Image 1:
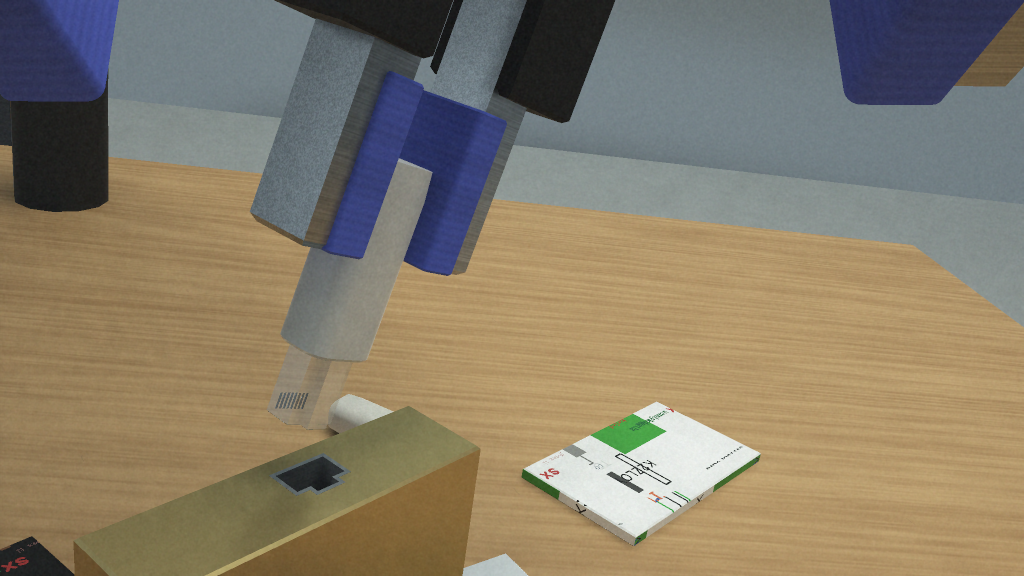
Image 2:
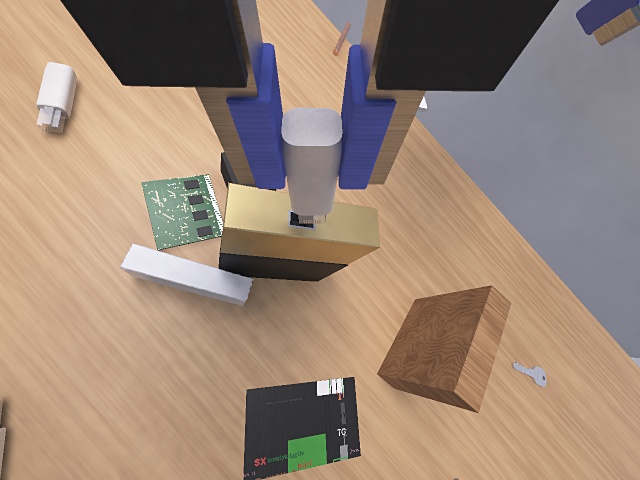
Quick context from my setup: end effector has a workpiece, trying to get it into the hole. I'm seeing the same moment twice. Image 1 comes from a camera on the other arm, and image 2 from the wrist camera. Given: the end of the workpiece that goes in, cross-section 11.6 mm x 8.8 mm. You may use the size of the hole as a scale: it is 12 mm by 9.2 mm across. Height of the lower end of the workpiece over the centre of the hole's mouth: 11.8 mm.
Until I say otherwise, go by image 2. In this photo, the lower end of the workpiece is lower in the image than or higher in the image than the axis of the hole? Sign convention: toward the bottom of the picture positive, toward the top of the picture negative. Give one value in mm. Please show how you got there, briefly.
Bottom at (312, 217), hole at (302, 220)
Gap along the axis ≈ 11.8 mm
Pushed straight in, it lands at (304, 226)
Its miss has a component of 6.1 px toward the bottom of the picture
Scale that way ≈ 1.86 px/mm
Offset = 6.1 / 1.86 = 3.3 mm
Final answer: +3.3

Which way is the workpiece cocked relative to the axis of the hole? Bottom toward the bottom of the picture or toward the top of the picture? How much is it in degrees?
1° down

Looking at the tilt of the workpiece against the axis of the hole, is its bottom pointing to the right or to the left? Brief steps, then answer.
Bottom at (312, 217)
50 mm back along its center line: (312, 139)
If it were straight, that would be at (367, 150)
The difference has a component of 53.3 px to the left
At about 3.3 px/mm, that's 53.3 / 3.3 = 16.2 mm
Its rear end leans asin(16.2 / 50) = 19° that way, so its bottom points to the right
Final answer: right
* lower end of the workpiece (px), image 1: (298, 418)
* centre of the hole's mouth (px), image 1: (310, 473)
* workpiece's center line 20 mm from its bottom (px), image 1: (331, 325)
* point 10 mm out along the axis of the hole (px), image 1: (313, 431)
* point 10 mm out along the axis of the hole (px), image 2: (308, 211)
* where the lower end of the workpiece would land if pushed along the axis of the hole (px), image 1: (295, 468)
